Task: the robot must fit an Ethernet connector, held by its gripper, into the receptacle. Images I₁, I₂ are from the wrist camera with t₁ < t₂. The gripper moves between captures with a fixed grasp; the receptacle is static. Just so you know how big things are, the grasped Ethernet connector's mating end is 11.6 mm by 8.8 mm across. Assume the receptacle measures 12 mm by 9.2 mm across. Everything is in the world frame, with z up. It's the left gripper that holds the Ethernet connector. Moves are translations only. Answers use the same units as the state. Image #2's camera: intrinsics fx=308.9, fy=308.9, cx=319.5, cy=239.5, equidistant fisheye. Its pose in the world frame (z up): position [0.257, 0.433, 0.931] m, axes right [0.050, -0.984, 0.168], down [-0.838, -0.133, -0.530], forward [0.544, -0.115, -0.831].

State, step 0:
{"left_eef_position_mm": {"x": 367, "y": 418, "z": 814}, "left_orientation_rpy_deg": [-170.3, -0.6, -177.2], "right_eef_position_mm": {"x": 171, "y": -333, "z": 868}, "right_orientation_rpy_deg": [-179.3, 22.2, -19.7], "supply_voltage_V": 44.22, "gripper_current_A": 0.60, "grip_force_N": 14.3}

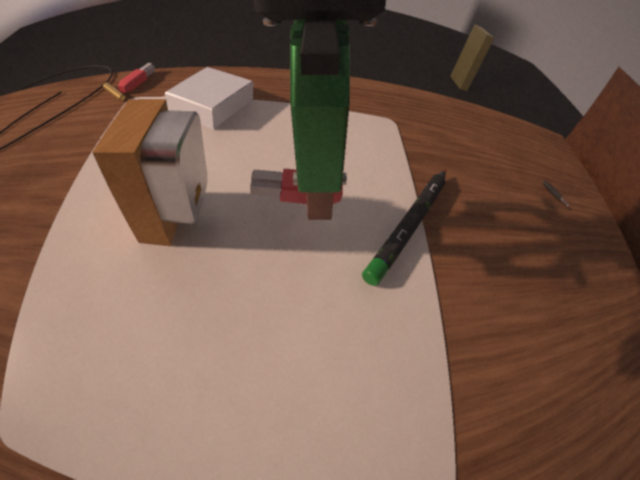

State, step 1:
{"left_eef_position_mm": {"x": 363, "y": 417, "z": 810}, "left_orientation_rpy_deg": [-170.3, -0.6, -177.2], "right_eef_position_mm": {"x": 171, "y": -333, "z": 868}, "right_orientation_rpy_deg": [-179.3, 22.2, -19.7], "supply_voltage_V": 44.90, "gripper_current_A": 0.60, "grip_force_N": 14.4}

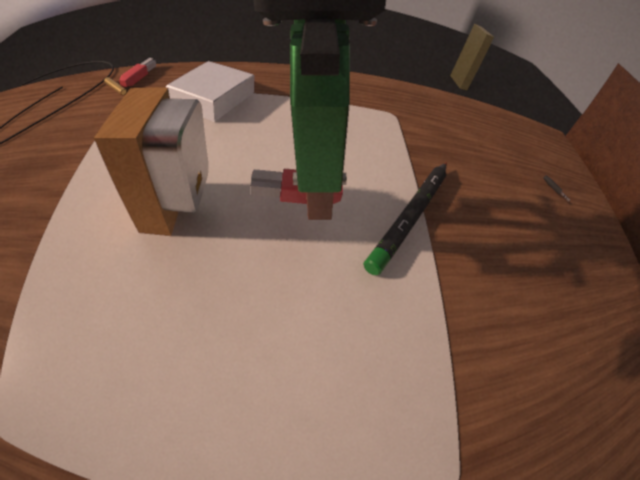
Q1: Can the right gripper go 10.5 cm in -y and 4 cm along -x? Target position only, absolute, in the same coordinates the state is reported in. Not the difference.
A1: {"x": 131, "y": -438, "z": 868}
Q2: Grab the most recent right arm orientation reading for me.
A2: [-179.3, 22.2, -19.7]
